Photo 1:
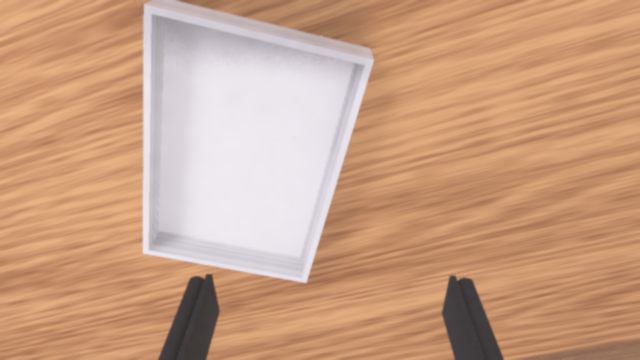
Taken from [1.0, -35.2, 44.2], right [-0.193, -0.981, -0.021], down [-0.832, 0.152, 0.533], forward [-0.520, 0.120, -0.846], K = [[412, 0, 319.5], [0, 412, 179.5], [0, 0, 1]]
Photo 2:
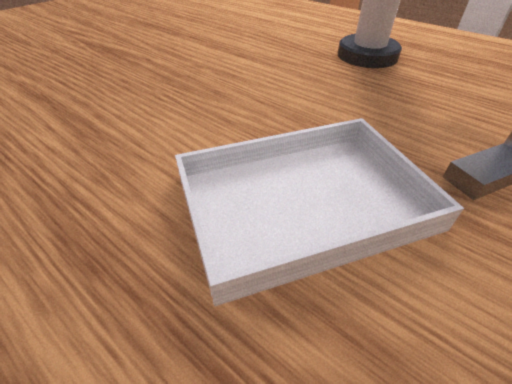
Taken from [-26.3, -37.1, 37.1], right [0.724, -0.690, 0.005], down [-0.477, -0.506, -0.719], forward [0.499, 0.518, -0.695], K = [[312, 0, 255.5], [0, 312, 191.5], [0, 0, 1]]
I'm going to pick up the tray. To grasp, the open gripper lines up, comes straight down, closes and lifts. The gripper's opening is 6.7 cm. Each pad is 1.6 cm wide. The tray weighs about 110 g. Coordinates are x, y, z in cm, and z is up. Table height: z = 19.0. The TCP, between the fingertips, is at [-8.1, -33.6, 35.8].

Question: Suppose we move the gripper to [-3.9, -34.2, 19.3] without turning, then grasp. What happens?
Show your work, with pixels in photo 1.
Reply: Open fingertips: [270, 24] and [386, 23]
Their height above the table: 0.3 cm
Way in: a finger hits the tray at [265, 33].
Answer: A finger hits the tray on the way in.
